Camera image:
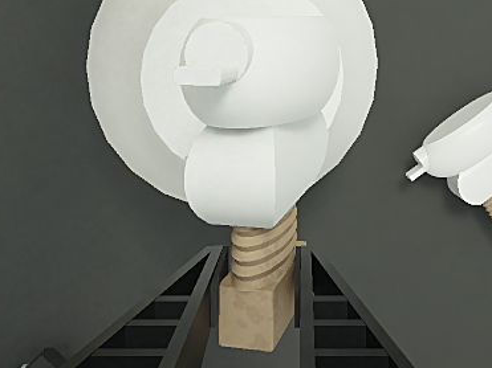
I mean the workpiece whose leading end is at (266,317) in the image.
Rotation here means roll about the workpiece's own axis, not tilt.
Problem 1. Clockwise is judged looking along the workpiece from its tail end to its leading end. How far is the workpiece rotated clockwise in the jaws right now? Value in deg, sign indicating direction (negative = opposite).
13
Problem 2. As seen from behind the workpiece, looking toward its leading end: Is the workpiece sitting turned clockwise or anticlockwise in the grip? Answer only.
clockwise
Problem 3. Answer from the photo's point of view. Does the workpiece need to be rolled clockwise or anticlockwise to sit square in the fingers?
anticlockwise
